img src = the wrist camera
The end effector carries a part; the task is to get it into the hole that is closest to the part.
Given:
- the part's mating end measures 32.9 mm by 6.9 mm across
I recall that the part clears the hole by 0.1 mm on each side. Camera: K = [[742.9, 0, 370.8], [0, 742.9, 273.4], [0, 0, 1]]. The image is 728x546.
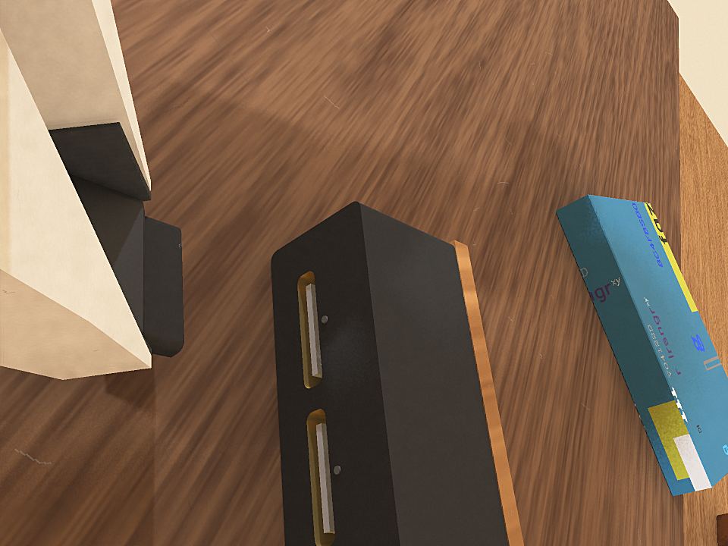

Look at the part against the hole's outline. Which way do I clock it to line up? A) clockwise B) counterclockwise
A
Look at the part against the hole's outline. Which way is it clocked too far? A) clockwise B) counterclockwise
B
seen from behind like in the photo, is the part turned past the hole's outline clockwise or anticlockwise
anticlockwise
